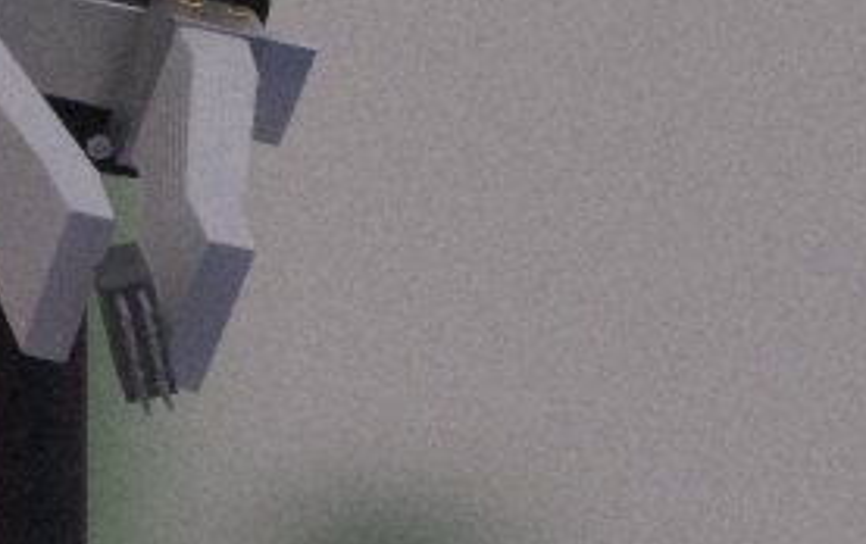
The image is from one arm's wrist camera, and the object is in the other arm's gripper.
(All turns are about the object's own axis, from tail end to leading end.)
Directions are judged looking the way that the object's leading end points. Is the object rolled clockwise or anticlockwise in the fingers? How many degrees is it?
29° clockwise
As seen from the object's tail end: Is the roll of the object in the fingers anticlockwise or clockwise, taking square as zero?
Clockwise
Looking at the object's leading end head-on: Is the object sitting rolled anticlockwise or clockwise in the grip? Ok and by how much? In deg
29° anticlockwise
